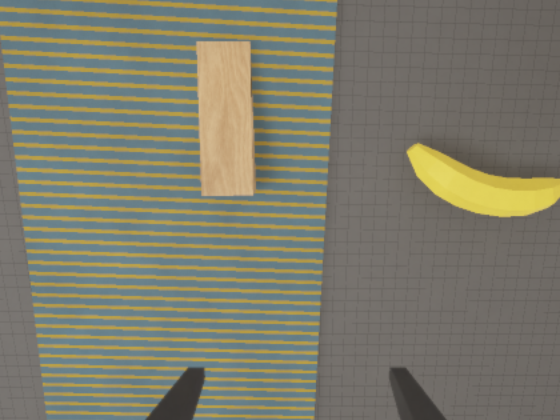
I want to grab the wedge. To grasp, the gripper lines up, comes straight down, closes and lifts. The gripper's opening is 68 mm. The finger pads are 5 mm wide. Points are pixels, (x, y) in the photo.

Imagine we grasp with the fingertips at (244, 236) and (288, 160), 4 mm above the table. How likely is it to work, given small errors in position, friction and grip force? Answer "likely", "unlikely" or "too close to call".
unlikely
